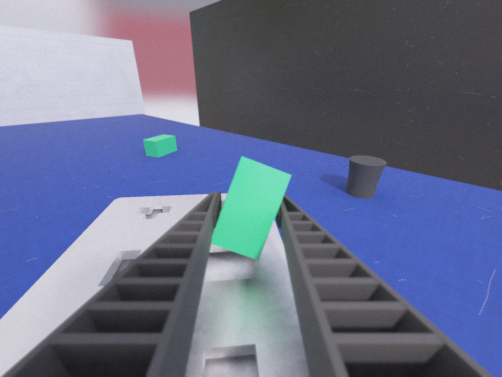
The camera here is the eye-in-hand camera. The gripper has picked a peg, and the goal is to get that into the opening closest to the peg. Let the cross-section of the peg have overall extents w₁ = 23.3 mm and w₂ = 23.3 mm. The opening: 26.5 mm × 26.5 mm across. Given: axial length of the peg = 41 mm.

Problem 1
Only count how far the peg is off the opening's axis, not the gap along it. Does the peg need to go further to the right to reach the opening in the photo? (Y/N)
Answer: N
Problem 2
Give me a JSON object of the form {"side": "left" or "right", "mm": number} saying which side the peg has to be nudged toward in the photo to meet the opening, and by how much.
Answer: {"side": "left", "mm": 3.3}
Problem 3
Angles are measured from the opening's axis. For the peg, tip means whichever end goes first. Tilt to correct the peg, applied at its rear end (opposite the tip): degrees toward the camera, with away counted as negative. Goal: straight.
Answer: 20°
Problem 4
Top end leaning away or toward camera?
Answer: away
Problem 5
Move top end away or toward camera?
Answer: toward
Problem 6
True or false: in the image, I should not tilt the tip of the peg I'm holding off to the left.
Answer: True
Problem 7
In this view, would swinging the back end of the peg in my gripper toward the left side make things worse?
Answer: No
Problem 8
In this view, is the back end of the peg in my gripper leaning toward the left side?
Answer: No
